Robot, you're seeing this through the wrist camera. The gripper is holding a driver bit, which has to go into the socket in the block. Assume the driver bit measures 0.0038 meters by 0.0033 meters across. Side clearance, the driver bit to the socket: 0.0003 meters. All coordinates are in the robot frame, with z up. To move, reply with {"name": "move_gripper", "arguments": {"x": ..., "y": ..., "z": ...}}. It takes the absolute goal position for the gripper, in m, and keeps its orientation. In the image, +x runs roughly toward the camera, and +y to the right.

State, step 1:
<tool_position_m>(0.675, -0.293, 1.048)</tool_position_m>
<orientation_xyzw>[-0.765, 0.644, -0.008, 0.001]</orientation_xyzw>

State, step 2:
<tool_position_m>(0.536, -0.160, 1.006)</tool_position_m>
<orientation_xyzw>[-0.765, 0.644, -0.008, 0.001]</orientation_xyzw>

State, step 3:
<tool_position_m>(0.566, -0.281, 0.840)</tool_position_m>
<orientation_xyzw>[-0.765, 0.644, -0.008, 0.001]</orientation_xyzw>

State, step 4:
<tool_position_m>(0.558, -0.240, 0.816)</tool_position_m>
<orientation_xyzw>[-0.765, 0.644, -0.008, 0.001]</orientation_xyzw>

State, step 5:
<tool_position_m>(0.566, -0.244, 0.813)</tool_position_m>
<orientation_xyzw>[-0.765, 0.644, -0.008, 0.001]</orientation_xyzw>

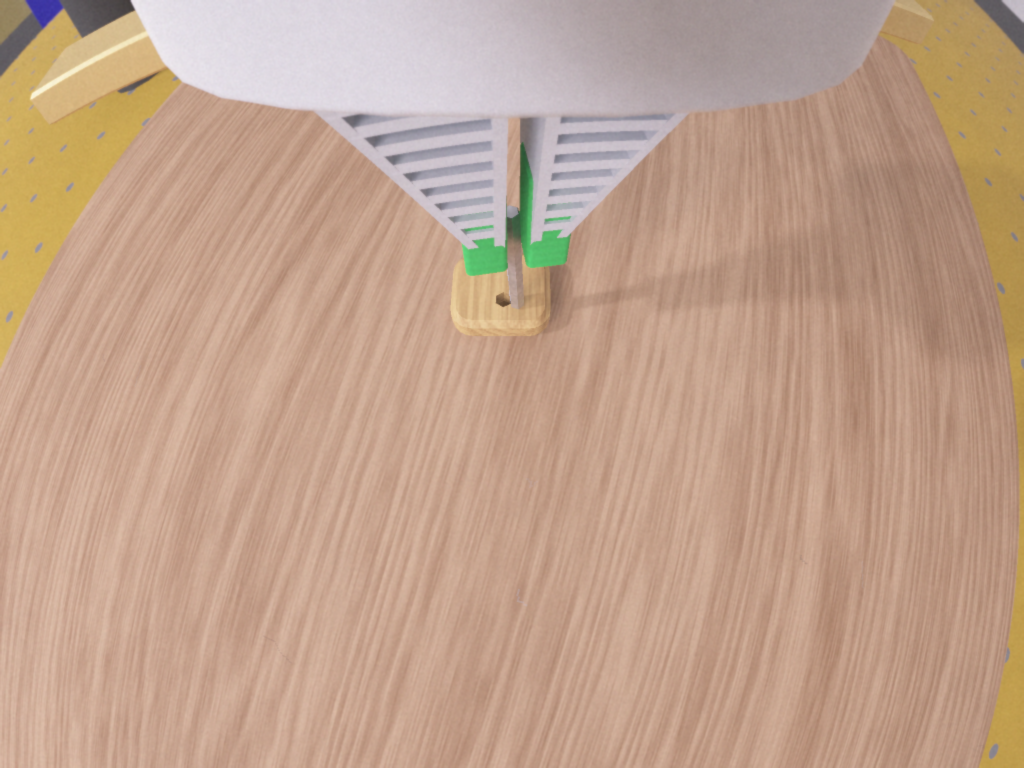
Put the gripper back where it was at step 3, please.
{"name": "move_gripper", "arguments": {"x": 0.566, "y": -0.281, "z": 0.840}}
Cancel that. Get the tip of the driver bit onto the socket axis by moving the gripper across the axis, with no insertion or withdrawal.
{"name": "move_gripper", "arguments": {"x": 0.565, "y": -0.247, "z": 0.813}}
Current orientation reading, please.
[-0.765, 0.644, -0.008, 0.001]
